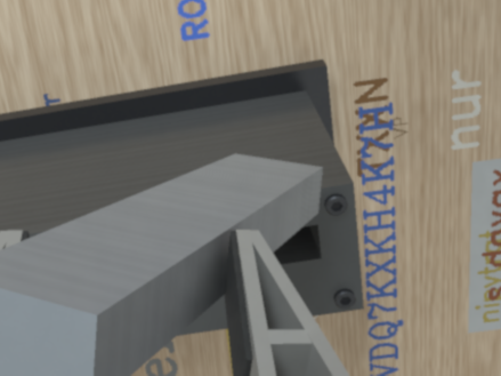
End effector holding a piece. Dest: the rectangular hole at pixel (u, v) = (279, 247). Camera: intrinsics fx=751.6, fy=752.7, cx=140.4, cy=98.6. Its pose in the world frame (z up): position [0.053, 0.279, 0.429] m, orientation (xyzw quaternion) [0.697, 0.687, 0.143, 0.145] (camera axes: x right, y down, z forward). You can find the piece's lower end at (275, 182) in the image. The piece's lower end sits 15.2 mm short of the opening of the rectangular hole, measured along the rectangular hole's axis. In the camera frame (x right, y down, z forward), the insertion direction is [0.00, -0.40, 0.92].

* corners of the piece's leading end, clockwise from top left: (235, 153), (322, 167), (318, 213), (231, 197)
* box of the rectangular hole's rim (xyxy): [237, 224, 321, 270]
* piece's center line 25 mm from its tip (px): (243, 202)
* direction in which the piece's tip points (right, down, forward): [0.45, -0.07, 0.89]
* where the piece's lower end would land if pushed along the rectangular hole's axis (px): (266, 154)
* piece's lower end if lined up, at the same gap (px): (289, 280)
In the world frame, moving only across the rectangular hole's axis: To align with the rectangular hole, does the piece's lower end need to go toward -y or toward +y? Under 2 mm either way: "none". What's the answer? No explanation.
+y
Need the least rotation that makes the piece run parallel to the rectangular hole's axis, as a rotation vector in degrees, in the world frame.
[-27, 18, 0]
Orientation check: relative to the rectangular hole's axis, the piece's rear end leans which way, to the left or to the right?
left
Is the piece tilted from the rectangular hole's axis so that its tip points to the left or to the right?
right
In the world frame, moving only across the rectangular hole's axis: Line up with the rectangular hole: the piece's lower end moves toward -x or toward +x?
+x
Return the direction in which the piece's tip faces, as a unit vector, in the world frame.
[0.29, 0.45, -0.84]
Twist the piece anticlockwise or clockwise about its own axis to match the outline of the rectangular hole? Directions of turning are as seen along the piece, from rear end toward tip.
anticlockwise
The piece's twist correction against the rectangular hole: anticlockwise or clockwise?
The twist correction is anticlockwise.
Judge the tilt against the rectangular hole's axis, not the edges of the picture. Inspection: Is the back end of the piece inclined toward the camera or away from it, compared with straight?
The back end is inclined 26° toward the camera.
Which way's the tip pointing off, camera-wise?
Away from the camera.
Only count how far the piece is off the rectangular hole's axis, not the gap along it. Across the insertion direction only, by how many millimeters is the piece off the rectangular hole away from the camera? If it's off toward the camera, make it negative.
-30.3 mm
